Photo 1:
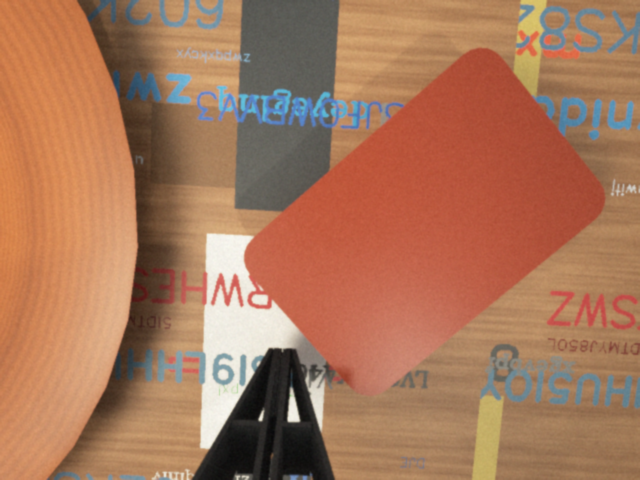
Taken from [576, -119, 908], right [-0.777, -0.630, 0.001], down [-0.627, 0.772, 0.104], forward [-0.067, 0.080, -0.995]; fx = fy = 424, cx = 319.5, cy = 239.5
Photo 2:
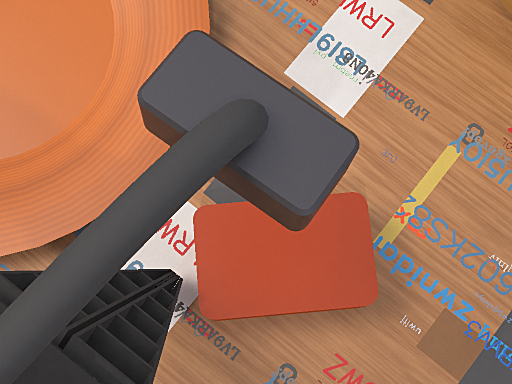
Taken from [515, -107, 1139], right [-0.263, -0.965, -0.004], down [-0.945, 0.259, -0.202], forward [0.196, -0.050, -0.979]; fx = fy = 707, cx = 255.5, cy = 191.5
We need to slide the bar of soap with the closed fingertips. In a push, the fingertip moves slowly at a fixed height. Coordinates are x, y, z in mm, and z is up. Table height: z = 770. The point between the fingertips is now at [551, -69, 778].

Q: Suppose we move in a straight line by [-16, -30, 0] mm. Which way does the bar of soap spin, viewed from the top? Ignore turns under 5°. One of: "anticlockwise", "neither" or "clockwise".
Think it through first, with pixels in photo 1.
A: The push goes from [282, 366] to [382, 325].
In photo 1, it goes mostly right.
The center of mass is at [412, 225].
The push's line passes below the center of mass.
Pushing right, below the center of mass, turns it counterclockwise.
Answer: anticlockwise

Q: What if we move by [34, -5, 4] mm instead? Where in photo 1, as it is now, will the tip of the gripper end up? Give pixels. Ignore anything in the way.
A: [205, 291]

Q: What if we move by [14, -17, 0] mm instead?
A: [280, 299]
